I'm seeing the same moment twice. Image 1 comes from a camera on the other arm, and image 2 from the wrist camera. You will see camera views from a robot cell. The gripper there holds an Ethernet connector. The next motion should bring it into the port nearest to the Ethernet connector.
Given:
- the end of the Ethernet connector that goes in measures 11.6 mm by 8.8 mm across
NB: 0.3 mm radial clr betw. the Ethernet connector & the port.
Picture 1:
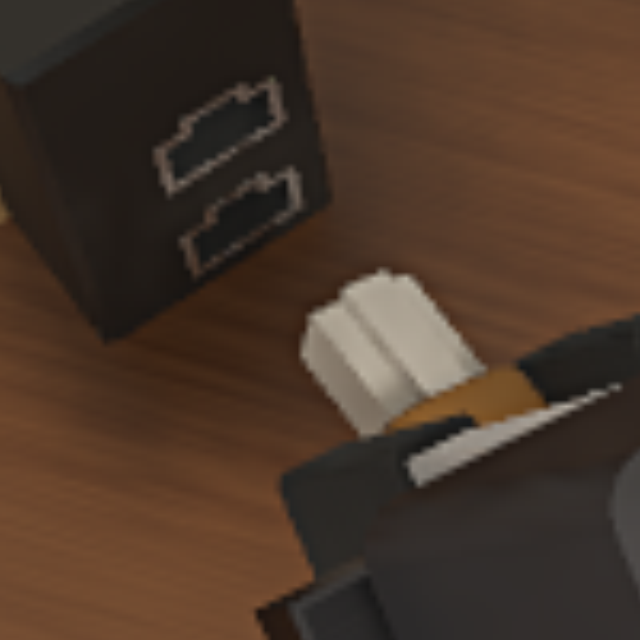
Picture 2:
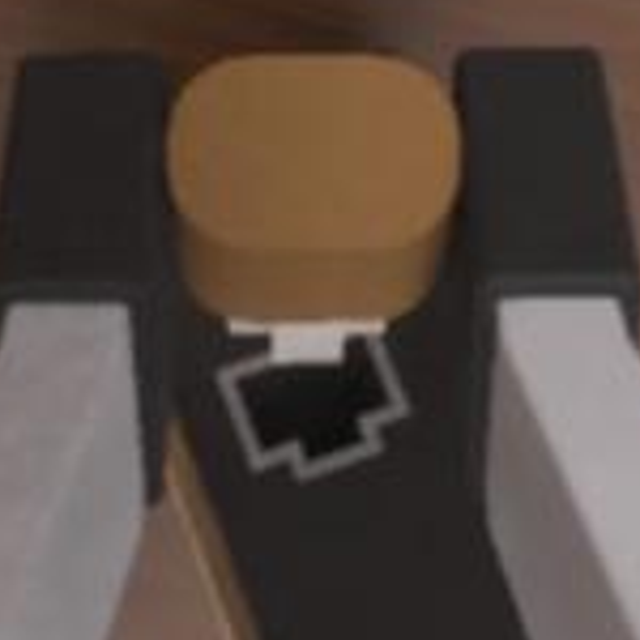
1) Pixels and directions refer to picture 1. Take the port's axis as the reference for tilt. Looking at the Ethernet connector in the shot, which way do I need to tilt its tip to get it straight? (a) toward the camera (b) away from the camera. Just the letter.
a

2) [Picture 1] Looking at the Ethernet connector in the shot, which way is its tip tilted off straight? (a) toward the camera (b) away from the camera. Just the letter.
b

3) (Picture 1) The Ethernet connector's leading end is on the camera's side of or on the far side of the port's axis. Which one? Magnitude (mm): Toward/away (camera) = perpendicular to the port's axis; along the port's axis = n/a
Far side, 2 mm

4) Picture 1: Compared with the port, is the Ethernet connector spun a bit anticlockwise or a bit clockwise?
clockwise

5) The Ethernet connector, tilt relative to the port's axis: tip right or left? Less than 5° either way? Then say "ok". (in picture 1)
ok
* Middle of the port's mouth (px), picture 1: (220, 135)
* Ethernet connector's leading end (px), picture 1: (352, 312)
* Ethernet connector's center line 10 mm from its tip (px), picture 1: (410, 385)
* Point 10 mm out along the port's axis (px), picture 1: (276, 206)
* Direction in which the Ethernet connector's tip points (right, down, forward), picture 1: [-0.59, -0.71, 0.38]
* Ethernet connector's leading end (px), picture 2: (305, 292)
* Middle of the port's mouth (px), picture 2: (312, 392)
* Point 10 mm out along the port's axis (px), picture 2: (312, 361)
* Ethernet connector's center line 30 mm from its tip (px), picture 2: (313, 166)
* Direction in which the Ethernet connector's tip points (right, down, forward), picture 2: [-0.01, 0.30, 0.95]
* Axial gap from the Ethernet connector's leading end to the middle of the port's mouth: 23 mm
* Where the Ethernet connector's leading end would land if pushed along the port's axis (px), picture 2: (307, 373)
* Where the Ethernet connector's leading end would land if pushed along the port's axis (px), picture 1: (221, 145)
